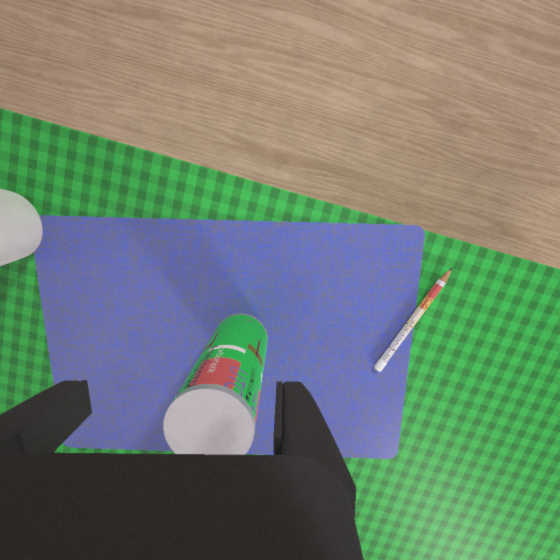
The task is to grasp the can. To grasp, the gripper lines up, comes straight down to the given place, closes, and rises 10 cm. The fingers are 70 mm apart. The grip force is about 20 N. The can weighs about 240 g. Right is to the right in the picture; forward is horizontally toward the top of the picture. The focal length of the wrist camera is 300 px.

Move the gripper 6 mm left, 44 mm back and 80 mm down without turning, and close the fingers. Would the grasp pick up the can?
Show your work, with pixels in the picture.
Open fingertips: [167, 385] and [271, 385]
Their height above the table: 106 mm
Way in: clear.
The fingers overlap it by 28 mm from their tips.
Width at the pads: 51 mm
Once gripped, the pads press on it about 10° from head-on.
Weight: about 240 g
Center of mass: [229, 371], 11 mm horizontally from the middle of where it's gripped
The pads can hold that.
Answer: Yes

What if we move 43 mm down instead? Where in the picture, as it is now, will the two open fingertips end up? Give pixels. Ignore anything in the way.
[144, 346] and [279, 347]
